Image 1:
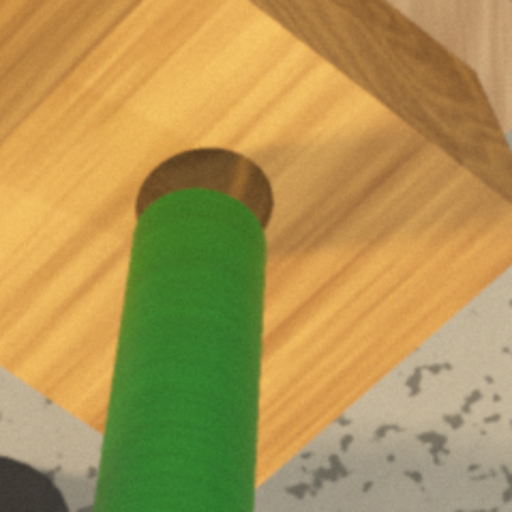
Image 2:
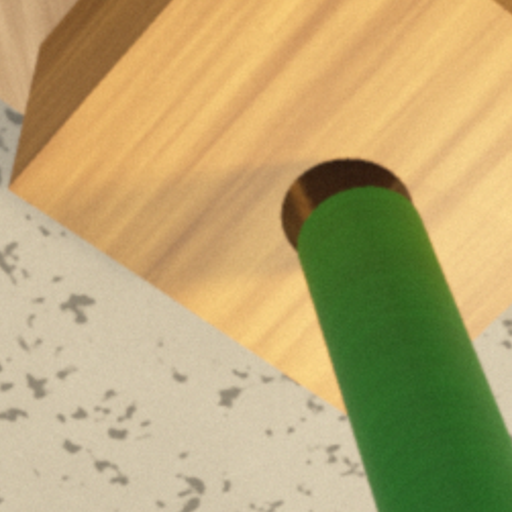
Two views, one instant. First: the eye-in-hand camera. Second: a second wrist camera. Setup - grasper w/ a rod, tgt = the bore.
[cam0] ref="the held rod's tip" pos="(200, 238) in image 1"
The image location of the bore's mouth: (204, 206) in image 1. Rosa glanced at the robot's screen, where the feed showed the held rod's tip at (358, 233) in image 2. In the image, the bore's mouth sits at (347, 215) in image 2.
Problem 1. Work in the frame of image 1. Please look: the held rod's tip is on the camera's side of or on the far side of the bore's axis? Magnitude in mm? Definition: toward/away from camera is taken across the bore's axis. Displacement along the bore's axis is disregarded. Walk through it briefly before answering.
Image 1: leading end at (200, 238), bore at (204, 206)
Image 2: leading end at (358, 233), bore at (347, 215)
Let g be the gap along the axis, d the offset away from image 1's camera, and s the offset to the right in image 1
s ≈ -1.0 mm
In image 1 it looks 2.6 mm out along the axis: 0.56 g + 0.83 d = 2.6
In image 2 it looks 1.6 mm out along the axis: 0.52 g - 0.84 d + 0.17 s = 1.6
Solving: g = 4.0 mm, d = 0.4 mm
Answer: 0.4 mm to the far side
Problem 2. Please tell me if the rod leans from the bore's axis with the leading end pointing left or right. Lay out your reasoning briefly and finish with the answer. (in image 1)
Leading end at (200, 238)
30 mm back along its center line: (179, 448)
If it were straight, that would be at (248, 464)
The difference has a component of 64.1 px left
At about 13.47 px/mm, that's 64.1 / 13.47 = 4.8 mm
Its back end leans asin(4.8 / 30) = 9° that way, so its leading end points right
Answer: right
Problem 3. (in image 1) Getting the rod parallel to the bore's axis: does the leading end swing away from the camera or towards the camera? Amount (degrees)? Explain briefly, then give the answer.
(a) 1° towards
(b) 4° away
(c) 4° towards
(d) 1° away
If it were straight, the rod would be seen about 35° from end-on
It's seen about 31° from end-on
Its back end leans 35 - 31 = 4° towards the camera, so its leading end points away from the camera
Answer: c
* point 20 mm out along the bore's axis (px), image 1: (235, 343)
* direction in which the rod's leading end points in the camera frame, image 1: [0.17, -0.45, 0.87]
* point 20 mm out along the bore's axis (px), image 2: (352, 342)
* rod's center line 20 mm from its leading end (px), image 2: (407, 370)
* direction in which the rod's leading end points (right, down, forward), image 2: [-0.17, -0.52, 0.84]
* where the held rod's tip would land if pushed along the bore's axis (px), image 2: (357, 209)
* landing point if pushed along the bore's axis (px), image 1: (194, 212)
